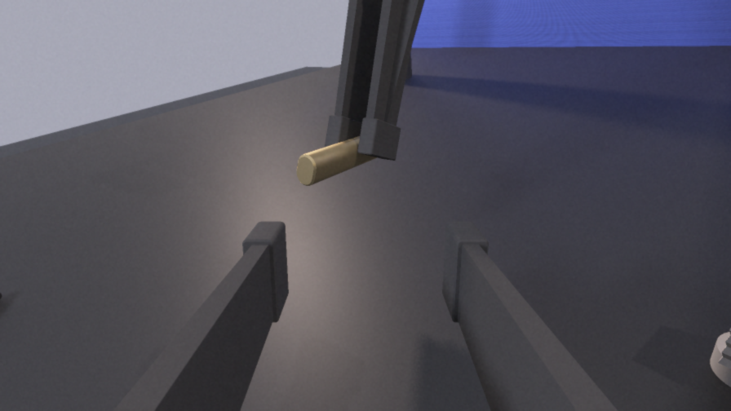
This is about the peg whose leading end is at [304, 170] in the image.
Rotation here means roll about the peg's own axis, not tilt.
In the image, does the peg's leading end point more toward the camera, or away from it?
Toward

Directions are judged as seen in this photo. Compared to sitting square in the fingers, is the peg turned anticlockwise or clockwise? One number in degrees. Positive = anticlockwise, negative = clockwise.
-17

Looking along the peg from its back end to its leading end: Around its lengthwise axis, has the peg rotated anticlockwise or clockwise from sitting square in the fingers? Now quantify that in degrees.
Anticlockwise, 17°
